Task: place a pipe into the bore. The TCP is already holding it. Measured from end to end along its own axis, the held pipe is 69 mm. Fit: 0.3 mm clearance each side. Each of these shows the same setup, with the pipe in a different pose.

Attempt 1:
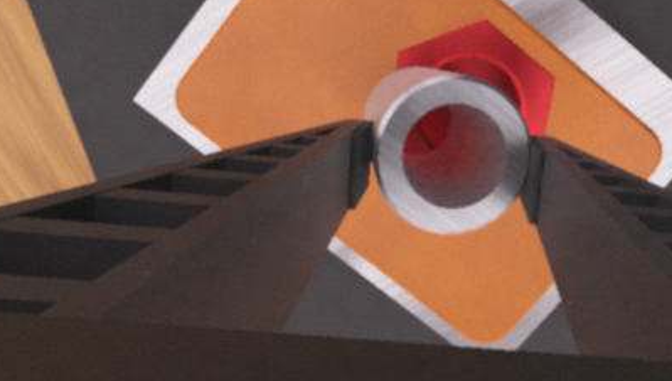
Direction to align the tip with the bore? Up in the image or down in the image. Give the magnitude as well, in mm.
Up, 2.4 mm

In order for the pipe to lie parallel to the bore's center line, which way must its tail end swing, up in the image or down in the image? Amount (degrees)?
Down, 1.8°

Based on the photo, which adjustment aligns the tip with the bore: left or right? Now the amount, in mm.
Right, 16.5 mm

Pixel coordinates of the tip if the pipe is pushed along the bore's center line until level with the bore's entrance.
[419, 116]

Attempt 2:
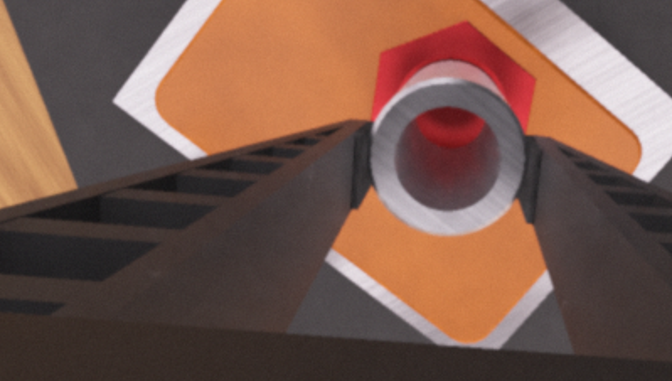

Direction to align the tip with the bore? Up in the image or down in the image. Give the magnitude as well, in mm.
Up, 0.1 mm

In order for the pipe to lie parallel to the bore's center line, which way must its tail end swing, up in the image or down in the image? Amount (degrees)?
0.0°

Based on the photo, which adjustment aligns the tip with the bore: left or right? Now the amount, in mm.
Right, 0.1 mm

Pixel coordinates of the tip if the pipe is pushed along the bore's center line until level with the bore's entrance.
[451, 110]

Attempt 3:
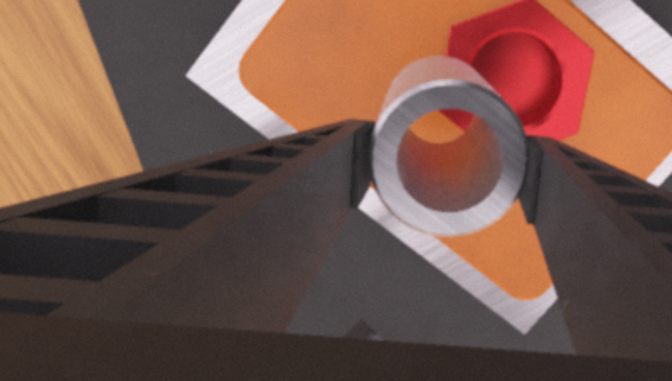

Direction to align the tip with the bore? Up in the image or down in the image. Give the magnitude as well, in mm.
Up, 6.6 mm

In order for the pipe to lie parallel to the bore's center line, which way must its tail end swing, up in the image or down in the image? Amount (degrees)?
Up, 1.1°

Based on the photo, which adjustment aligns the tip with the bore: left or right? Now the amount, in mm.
Right, 26.6 mm

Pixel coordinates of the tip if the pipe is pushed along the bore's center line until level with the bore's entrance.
[440, 99]

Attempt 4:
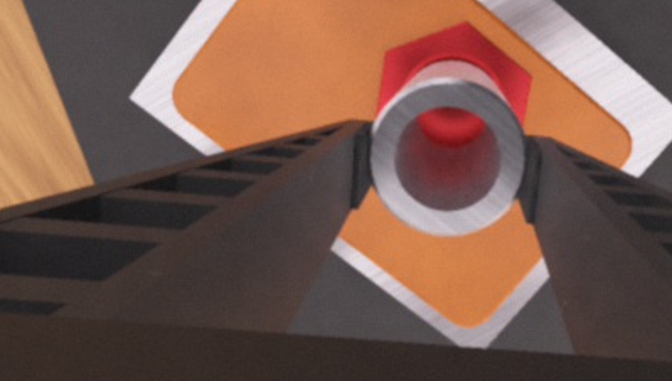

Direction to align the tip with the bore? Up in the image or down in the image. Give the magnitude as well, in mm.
Up, 0.1 mm

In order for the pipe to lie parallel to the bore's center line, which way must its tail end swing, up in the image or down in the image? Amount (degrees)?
0.0°

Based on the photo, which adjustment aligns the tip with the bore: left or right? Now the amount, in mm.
Left, 0.1 mm

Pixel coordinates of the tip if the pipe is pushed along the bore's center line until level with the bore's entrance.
[452, 106]

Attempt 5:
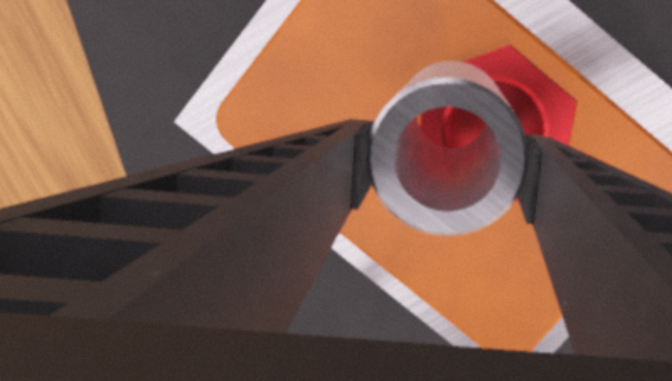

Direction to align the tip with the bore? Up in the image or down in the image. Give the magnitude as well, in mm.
Down, 7.0 mm

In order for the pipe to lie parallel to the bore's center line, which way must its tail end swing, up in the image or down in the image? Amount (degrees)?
Up, 2.9°

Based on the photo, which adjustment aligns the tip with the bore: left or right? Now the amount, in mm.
Right, 13.7 mm

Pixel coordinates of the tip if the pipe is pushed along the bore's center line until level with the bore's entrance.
[454, 110]

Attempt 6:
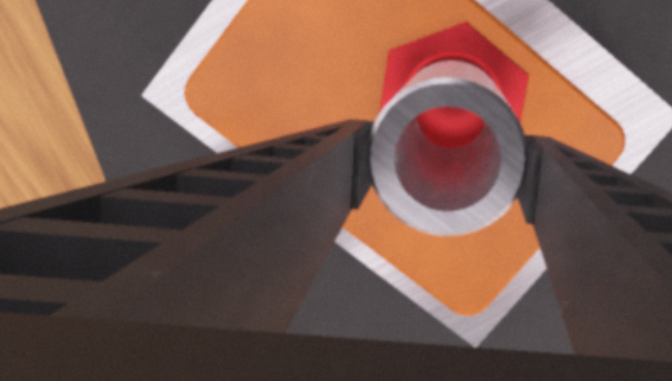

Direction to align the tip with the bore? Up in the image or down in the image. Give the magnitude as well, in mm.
0.0 mm

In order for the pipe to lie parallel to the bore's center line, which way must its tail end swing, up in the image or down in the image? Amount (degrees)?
0.0°

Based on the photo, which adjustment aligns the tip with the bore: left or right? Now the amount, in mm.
Right, 0.1 mm

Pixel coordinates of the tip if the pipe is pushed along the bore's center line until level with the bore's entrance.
[452, 103]

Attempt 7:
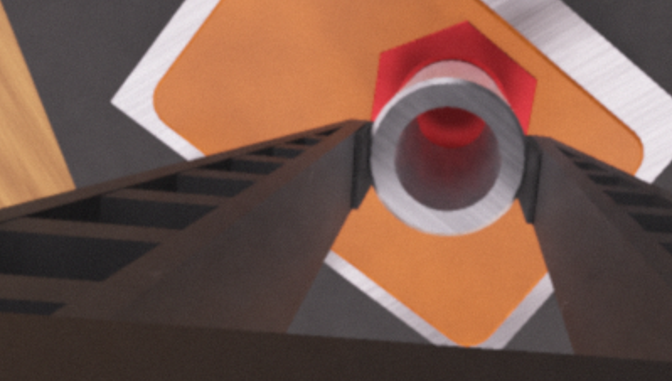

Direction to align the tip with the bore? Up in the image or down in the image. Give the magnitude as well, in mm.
0.0 mm

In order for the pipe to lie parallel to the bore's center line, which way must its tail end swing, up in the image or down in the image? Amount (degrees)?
0.0°

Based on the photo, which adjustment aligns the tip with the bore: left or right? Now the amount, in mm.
0.0 mm

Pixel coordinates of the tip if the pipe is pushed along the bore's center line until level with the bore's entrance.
[451, 111]

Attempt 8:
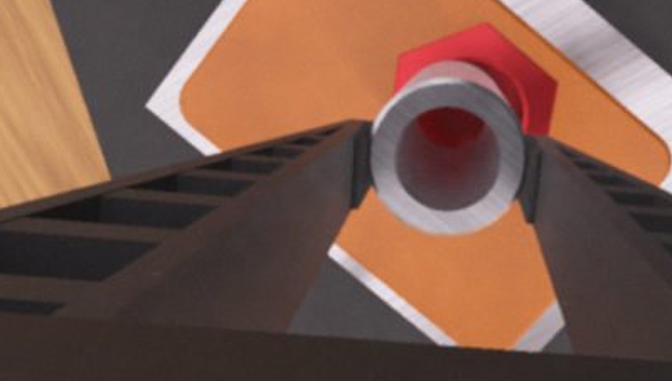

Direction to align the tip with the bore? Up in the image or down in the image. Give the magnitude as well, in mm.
Down, 0.4 mm

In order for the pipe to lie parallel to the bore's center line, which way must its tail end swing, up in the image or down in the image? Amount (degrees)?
Up, 2.4°

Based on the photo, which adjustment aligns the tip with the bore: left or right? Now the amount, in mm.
Right, 5.8 mm

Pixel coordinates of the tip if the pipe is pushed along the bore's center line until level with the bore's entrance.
[452, 113]
